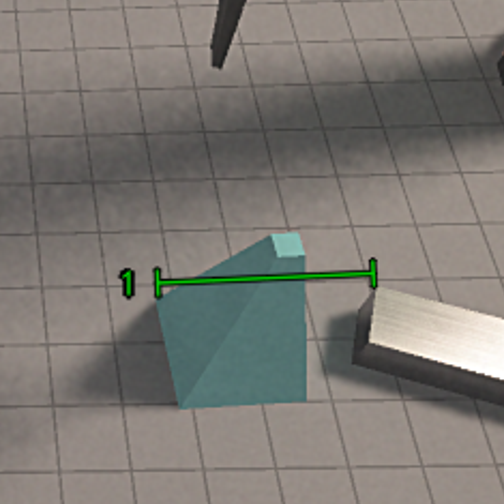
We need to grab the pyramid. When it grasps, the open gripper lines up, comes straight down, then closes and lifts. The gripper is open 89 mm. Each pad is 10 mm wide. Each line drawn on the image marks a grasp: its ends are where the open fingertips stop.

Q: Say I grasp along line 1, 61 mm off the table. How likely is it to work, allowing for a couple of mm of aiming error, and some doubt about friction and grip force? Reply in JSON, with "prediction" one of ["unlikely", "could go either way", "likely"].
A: {"prediction": "likely"}
